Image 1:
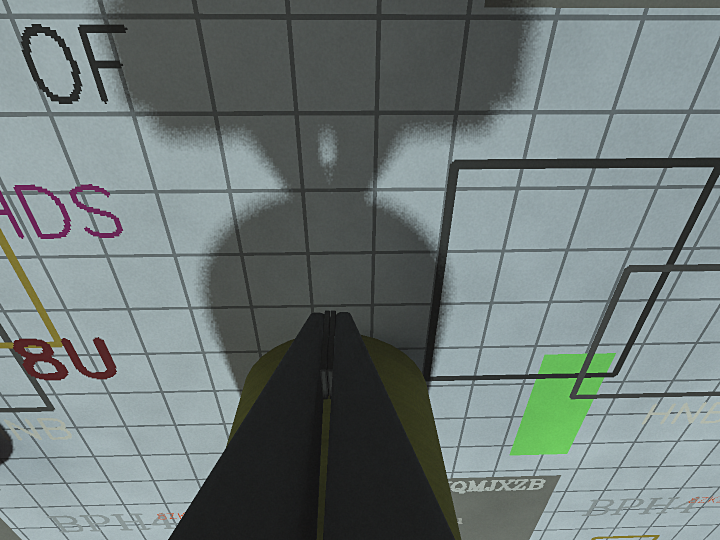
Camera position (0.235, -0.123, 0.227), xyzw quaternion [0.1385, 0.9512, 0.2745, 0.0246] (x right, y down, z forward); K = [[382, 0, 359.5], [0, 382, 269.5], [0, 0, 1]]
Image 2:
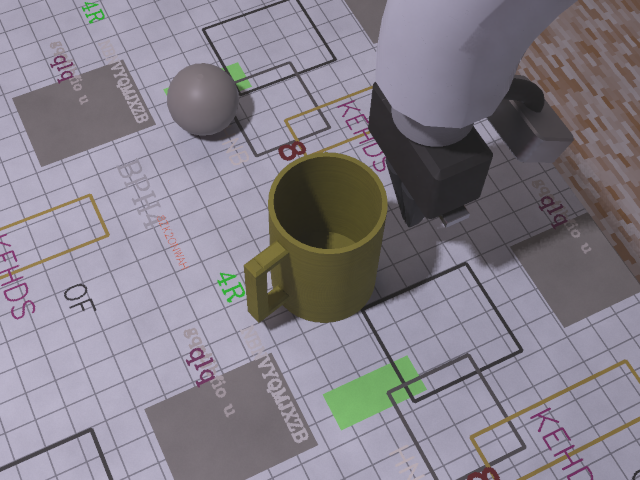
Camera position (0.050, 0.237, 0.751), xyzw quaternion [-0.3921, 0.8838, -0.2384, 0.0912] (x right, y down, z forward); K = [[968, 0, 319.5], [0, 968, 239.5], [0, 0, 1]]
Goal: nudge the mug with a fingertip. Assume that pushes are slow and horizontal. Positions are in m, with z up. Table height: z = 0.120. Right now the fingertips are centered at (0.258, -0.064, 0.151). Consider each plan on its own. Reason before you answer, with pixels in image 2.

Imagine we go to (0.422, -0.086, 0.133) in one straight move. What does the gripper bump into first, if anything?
Path of the gripper's tip: (410, 220) to (283, 86)
Height above the table: 0.031 m to 0.013 m
Nothing is in the way.
Answer: Nothing

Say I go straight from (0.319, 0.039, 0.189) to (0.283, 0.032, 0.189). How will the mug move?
Center of mass: (318, 250)
Path: (245, 221) to (287, 250)
Looking along the push, its line passes 0.023 m right of the center of mass.
Pushing on the right turns it counterclockwise.
Answer: It slides, and turns counterclockwise by about 30° (seen from above).

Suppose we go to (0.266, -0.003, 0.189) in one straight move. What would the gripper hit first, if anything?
Path of the gripper's tip: (410, 220) to (344, 236)
Height above the table: 0.031 m to 0.069 m
After 0.016 m, a finger hits the mug at (376, 176).
Answer: The mug

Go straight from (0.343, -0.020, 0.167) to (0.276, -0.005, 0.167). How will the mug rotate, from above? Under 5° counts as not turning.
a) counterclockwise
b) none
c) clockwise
Center of mass: (318, 250)
Path: (287, 168) to (334, 240)
Looking along the push, its line passes 0.013 m left of the center of mass.
Pushing on the left turns it clockwise.
Answer: c

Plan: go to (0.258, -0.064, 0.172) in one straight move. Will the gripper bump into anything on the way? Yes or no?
Path of the gripper's tip: (410, 220) to (413, 205)
Height above the table: 0.031 m to 0.052 m
Nothing is in the way.
Answer: No
